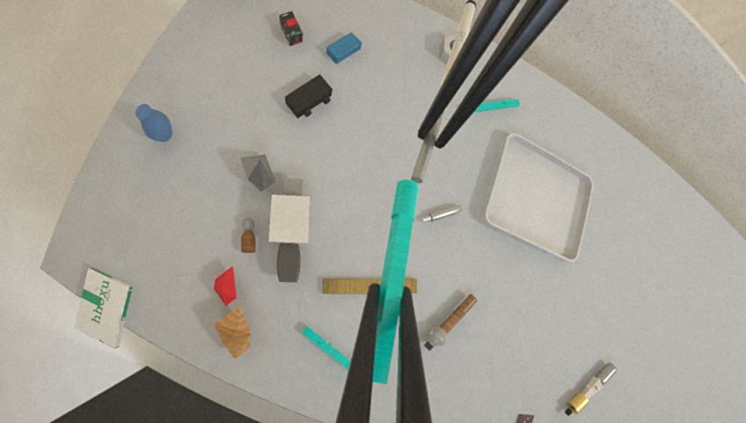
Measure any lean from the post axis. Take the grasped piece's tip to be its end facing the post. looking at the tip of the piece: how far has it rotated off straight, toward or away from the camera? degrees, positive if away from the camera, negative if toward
+3°
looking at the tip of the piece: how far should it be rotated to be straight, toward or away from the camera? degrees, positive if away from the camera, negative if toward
-3°
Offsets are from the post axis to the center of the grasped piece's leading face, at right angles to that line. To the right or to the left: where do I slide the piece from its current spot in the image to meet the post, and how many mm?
To the right, 3.0 mm
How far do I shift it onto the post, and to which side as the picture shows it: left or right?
3.0 mm to the right
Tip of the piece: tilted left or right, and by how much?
Left by 9°
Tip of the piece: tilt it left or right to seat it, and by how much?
Right by 9°
